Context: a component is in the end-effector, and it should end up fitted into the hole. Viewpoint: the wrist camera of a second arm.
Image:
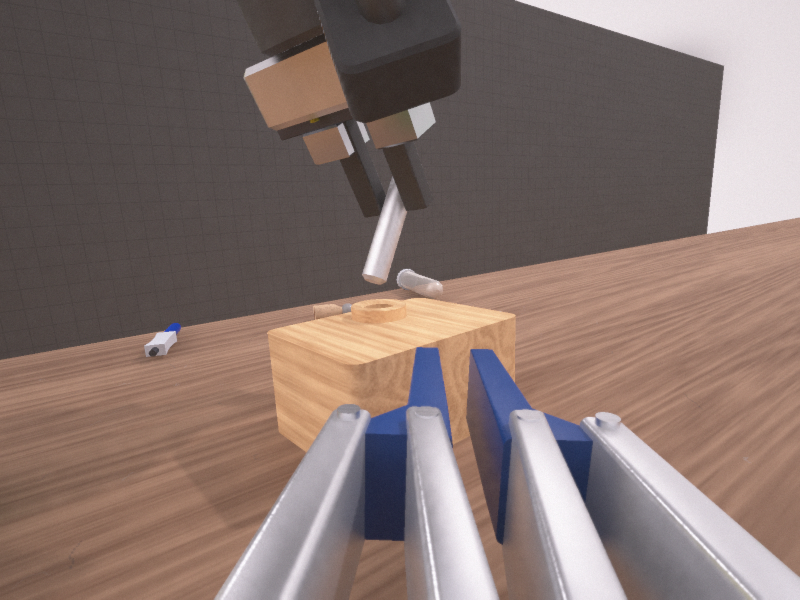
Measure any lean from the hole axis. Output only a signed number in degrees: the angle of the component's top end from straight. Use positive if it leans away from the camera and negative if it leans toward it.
19

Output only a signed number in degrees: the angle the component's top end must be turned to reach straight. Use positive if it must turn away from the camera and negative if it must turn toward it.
-19

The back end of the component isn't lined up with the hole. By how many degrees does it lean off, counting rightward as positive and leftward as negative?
+20°

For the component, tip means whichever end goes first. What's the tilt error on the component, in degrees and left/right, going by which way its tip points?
20° left

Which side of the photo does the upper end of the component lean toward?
The right.

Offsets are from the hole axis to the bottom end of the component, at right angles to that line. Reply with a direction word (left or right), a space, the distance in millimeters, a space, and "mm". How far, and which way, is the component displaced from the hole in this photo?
left 2 mm

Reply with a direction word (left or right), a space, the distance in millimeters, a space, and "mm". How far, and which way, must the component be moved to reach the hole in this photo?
right 2 mm

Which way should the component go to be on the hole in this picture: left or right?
right

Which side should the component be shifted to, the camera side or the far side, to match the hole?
The camera side, 36 mm.

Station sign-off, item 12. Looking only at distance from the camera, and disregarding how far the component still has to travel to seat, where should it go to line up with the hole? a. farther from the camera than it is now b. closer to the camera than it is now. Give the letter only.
b

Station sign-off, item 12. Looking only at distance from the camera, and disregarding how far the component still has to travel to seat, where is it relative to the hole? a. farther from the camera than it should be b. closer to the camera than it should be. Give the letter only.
a
